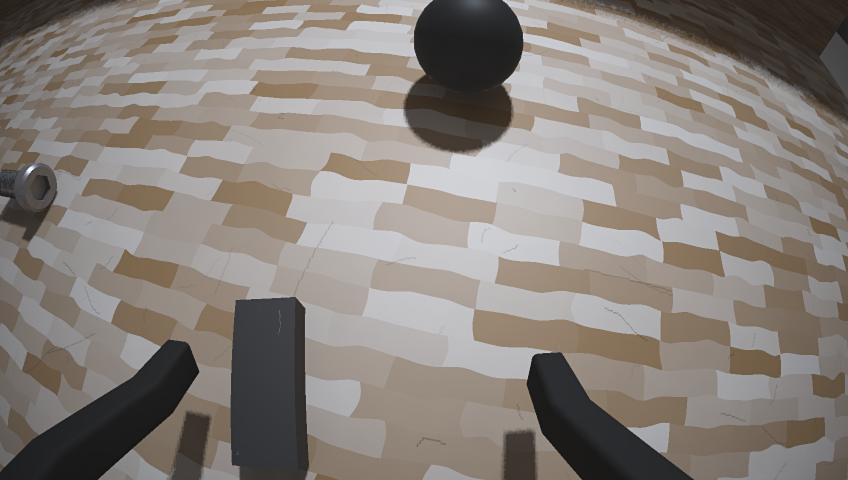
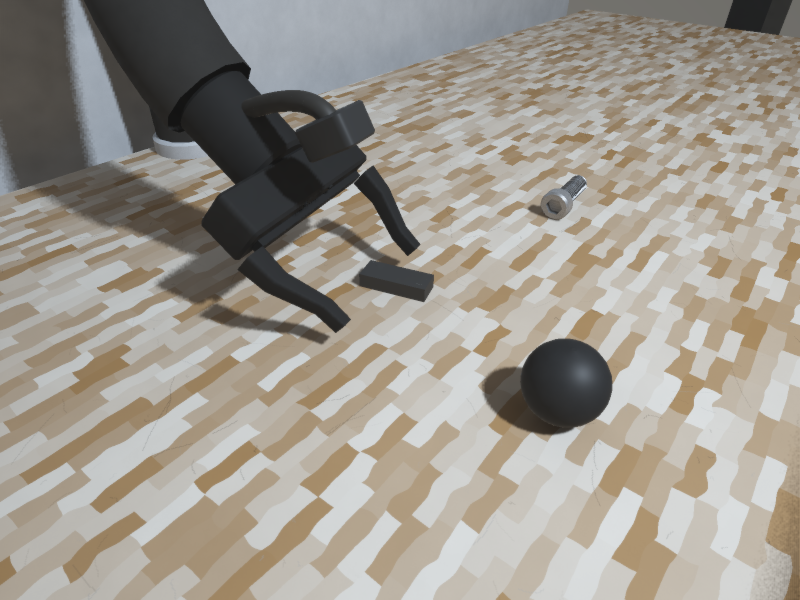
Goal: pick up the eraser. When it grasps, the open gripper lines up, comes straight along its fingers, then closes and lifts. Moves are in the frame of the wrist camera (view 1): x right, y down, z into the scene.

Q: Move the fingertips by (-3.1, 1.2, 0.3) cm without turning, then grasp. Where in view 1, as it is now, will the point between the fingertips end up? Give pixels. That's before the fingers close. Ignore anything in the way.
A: (262, 397)

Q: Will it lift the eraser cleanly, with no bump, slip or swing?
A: Yes.

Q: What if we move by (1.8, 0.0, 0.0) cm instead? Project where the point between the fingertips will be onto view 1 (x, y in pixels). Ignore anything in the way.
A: (408, 375)
